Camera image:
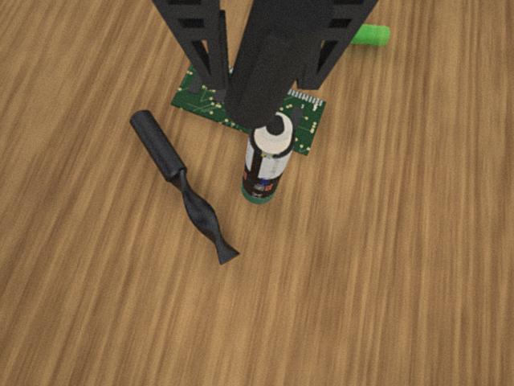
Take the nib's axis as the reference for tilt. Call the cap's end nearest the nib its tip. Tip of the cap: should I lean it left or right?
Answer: Right.

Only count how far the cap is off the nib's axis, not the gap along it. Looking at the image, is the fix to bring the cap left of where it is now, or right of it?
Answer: The fix is to bring it right.

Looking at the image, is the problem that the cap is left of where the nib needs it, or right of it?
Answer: It's left of it.
